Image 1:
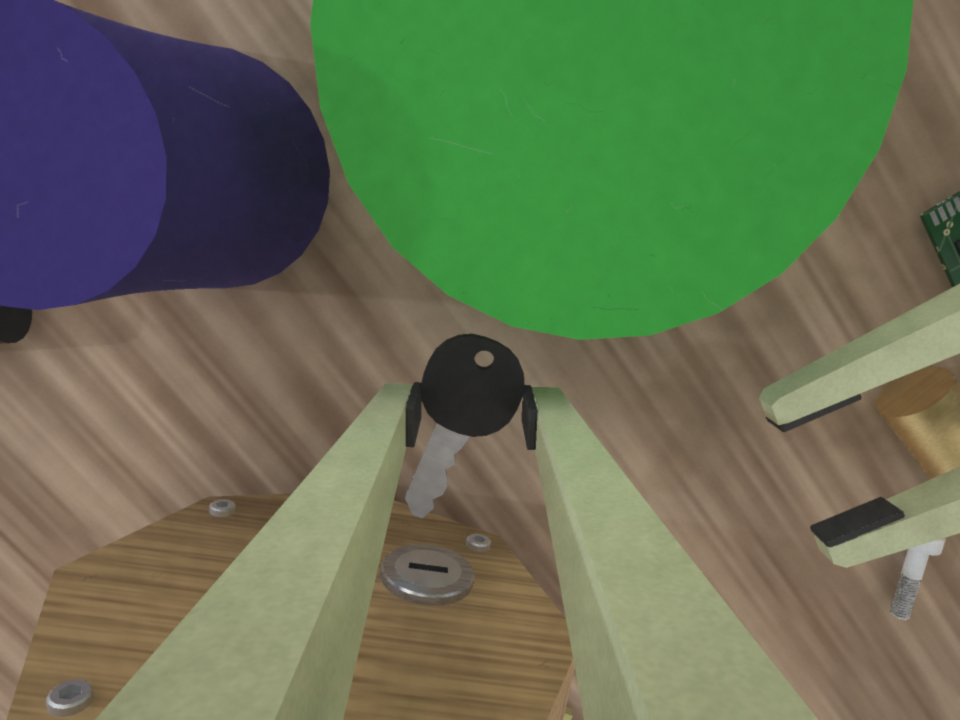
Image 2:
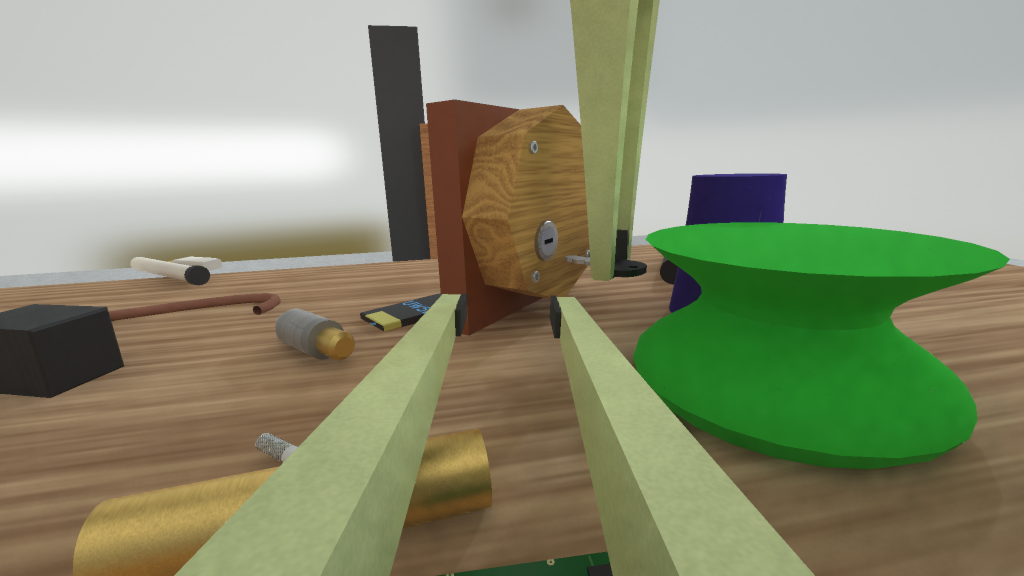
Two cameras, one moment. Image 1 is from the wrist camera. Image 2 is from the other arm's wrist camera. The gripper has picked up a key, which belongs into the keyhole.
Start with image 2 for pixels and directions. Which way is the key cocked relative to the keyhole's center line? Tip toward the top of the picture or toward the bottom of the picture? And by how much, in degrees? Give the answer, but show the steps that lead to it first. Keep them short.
Tip at x=566, y=257
30 mm back along its center line: x=618, y=267
If it were straight, that would be at x=626, y=264
The difference has a component of 3.8 px toward the bottom of the picture
At about 2.28 px/mm, that's 3.8 / 2.28 = 1.7 mm
Its tail end leans asin(1.7 / 30) = 3° that way, so its tip points toward the top of the picture
Final answer: 3° up
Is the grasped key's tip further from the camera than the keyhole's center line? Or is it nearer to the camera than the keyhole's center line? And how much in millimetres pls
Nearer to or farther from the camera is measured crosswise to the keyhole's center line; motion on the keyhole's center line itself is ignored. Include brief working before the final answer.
Image 2: tip at x=566, y=257, keyhole at x=548, y=241
Image 1: tip at x=417, y=514, keyhole at x=428, y=567
Let g be the gap along the axis, d the offset away from image 2's camera, and s the offset downward in image 2
s ≈ 7.3 mm
In image 2 it looks 9.1 mm out along the axis: 0.87 g + 0.49 d - 0.01 s = 9.1
In image 1 it looks -4.0 mm across the axis (right is positive): -0.98 d + 0.2 s = -4.0
Solving: g = 7.4 mm, d = 5.6 mm
Final answer: 5.6 mm further
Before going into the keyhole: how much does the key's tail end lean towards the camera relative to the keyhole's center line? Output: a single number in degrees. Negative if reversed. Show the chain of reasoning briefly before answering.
Tip at x=566, y=257
30 mm back along its center line: x=618, y=267
If it were straight, that would be at x=626, y=264
The difference has a component of 5.5 px nearer to the camera
At about 0.79 px/mm, that's 5.5 / 0.79 = 7.0 mm
Its tail end leans asin(7.0 / 30) = 13° that way, so its tip points further from the camera
Final answer: 13
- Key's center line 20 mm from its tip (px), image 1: x=452, y=433
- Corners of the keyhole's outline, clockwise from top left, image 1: x=409, y=562, x=448, y=567, x=447, y=573, x=408, y=568
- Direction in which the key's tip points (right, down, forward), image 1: [-0.38, 0.89, 0.23]
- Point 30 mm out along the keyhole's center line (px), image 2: x=608, y=245
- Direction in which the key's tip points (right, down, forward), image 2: [-0.67, -0.19, 0.72]
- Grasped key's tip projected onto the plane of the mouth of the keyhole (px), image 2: x=552, y=256
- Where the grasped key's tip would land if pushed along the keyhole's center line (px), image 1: x=413, y=544
